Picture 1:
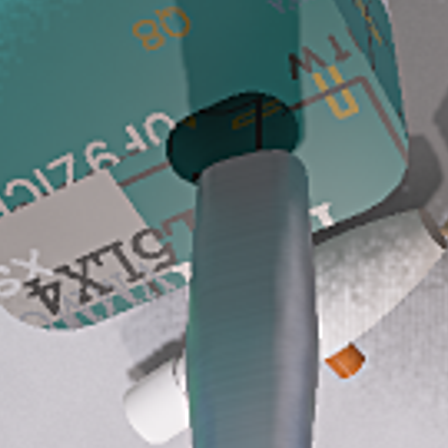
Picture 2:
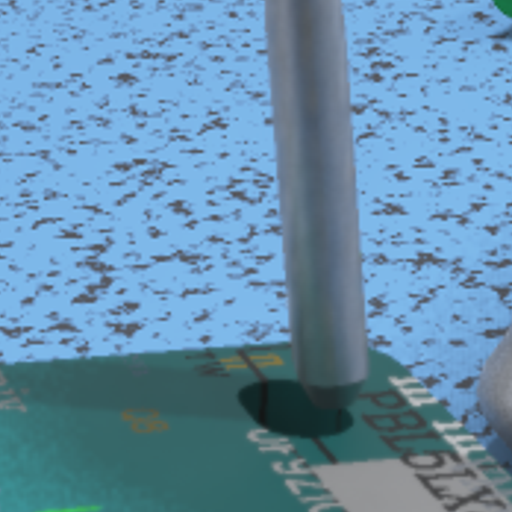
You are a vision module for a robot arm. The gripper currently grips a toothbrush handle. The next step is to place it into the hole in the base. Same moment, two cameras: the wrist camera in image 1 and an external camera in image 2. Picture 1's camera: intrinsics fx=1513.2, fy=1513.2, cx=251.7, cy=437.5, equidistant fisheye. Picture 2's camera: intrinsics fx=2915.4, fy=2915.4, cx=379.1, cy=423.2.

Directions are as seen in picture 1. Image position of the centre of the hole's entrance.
[231, 140]

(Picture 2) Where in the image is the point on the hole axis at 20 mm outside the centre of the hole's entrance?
[304, 248]

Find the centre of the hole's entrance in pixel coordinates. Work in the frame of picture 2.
[295, 408]

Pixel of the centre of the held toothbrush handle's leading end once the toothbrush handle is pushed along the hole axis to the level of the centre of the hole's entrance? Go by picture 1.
[252, 167]

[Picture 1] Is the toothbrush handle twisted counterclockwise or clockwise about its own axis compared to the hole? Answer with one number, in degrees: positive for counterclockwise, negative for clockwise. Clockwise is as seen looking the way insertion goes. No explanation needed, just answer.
-13

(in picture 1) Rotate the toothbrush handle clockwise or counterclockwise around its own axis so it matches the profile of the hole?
Counterclockwise

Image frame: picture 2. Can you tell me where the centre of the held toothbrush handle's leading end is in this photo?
[332, 396]

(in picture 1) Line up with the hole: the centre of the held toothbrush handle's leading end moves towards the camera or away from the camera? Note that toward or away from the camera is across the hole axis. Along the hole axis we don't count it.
Towards

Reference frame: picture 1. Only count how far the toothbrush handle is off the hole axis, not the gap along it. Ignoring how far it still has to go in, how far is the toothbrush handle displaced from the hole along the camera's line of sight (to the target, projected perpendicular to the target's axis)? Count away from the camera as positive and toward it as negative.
+4.0 mm

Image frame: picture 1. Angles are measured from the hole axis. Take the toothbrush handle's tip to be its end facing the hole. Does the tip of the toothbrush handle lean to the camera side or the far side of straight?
It leans to the far side, by 8°.

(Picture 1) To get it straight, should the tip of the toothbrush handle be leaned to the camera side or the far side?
Lean it 8° to the camera side.

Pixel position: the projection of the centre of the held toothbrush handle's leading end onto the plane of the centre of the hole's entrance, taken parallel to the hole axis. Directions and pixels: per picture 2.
[332, 403]

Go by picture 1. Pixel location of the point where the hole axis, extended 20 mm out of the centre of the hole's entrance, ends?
[229, 232]

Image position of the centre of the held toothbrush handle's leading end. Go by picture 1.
[252, 171]

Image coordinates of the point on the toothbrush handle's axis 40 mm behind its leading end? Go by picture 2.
[308, 69]
